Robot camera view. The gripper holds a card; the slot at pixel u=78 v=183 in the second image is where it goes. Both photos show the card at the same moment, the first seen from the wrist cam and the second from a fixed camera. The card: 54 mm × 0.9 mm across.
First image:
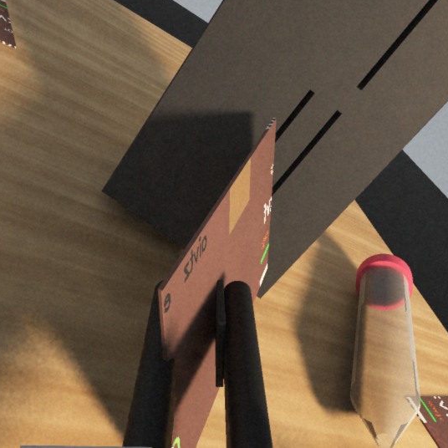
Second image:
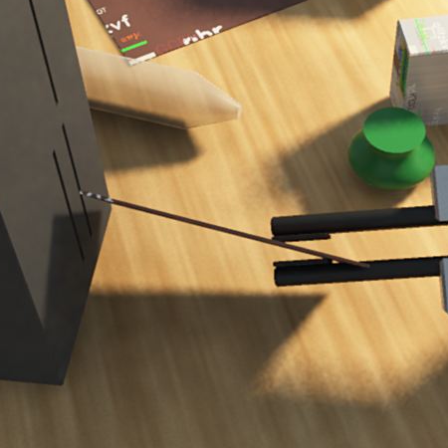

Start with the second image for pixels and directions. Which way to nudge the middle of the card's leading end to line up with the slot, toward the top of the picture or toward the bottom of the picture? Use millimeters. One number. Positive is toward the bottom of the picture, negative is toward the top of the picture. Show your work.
Tip at [96, 197], slot at [78, 183]
Gap along the axis ≈ 4.9 mm
Pushed straight in, it lands at [81, 196]
Its miss has a component of 12.1 px toward the bottom of the picture
Scale that way ≈ 3.2 px/mm
Offset = 12.1 / 3.2 = 3.8 mm
Answer: -3.8

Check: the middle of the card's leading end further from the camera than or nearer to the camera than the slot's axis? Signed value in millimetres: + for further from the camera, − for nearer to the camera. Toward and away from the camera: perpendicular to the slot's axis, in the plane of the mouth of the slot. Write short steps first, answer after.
The second image: tip at [96, 197], slot at [78, 183]
The first image: tip at [270, 199], slot at [282, 179]
Let g be the gap along the axis, d the offset away from the second image's camera, and s the offset downward in the second image
s ≈ 3.8 mm
In the second image it looks 6.1 mm out along the axis: 0.96 g + 0.27 d = 6.1
In the first image it looks 6.5 mm out along the axis: 0.36 g + 0.93 d + 0.04 s = 6.5
Solving: g = 5.0 mm, d = 4.9 mm
Answer: 4.9

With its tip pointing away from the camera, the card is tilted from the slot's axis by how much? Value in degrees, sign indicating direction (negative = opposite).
-4

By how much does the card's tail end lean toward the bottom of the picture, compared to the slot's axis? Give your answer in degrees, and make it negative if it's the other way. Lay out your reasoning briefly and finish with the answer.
Tip at [96, 197]
50 mm back along its center line: [249, 236]
If it were straight, that would be at [253, 209]
The difference has a component of 27.4 px toward the bottom of the picture
At about 3.21 px/mm, that's 27.4 / 3.21 = 8.5 mm
Its tail end leans asin(8.5 / 50) = 10° that way, so its tip points toward the top of the picture
Answer: 10

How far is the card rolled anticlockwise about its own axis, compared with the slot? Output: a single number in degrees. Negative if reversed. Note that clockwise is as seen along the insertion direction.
34
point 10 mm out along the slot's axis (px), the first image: [281, 191]
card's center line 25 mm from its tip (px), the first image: [250, 238]
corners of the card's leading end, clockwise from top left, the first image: [273, 122], [276, 122], [267, 264], [265, 264]
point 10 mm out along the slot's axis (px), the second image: [109, 186]
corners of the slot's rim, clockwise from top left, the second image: [63, 123], [91, 232], [90, 237], [62, 128]
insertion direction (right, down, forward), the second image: [-0.99, -0.07, 0.08]
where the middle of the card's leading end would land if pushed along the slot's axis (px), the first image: [270, 193]

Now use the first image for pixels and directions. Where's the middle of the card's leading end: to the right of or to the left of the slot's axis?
left

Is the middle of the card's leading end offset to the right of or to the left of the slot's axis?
left

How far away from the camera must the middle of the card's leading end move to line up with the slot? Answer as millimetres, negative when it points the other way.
-5.2

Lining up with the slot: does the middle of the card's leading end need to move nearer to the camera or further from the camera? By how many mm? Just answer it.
5.2 mm nearer
